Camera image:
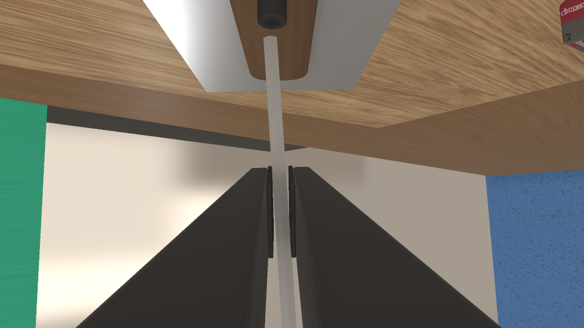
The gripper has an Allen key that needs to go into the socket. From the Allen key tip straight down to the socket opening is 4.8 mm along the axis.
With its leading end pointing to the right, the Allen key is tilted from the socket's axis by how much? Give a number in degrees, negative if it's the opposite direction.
-2
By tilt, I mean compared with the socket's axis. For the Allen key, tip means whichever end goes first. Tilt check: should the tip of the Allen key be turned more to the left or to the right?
right
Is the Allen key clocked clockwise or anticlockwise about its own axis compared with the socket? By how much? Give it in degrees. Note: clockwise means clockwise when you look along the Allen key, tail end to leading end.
Can't tell exactly from this view: probably between 10° clockwise and 21° anticlockwise. A closer look or another angle would help.
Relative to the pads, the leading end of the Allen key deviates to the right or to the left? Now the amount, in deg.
2° left
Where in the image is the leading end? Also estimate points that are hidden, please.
[270, 38]
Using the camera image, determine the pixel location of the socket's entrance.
[272, 22]
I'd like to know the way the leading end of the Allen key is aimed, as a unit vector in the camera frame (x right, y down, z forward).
[-0.07, -0.99, 0.12]
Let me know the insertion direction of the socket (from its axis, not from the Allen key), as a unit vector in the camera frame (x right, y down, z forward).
[-0.03, -0.99, 0.12]
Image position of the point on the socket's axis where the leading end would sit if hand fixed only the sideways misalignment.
[272, 40]
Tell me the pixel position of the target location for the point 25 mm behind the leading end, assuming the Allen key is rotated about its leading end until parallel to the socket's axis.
[272, 133]
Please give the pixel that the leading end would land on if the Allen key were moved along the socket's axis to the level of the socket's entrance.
[269, 20]
